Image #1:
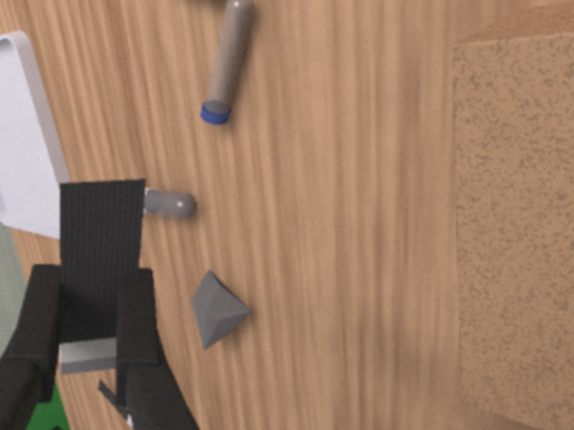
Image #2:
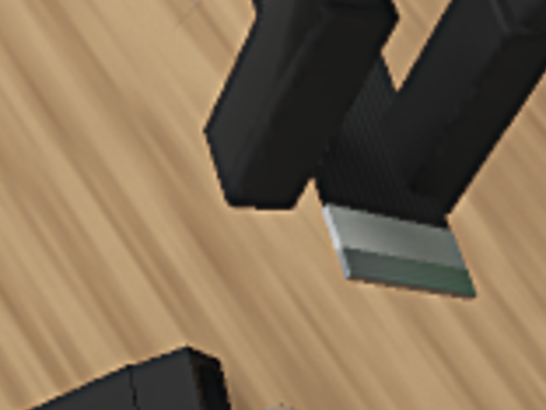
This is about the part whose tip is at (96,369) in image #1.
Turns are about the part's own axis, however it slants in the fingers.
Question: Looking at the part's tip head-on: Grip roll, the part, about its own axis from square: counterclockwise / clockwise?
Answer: Clockwise
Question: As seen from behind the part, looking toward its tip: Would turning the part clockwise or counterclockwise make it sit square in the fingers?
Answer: Clockwise
